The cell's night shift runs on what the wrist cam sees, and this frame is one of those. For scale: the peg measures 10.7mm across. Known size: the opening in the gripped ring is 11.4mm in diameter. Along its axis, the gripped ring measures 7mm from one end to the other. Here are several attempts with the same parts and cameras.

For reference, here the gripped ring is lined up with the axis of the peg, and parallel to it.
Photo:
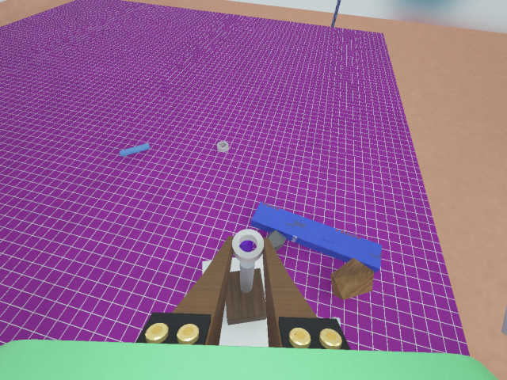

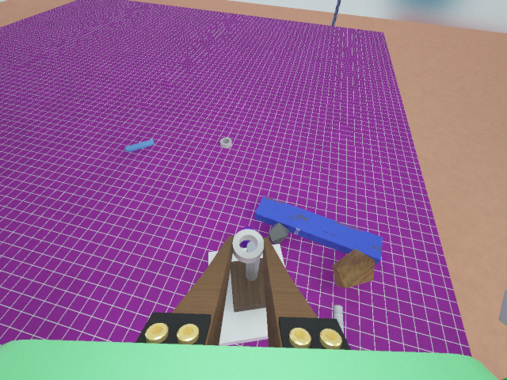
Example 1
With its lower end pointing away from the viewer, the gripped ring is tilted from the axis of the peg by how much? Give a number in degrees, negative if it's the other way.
0

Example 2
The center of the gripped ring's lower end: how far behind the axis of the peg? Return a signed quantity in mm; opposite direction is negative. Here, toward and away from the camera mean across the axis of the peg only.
-10.7

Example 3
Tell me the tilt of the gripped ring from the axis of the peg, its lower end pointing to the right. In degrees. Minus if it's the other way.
-4
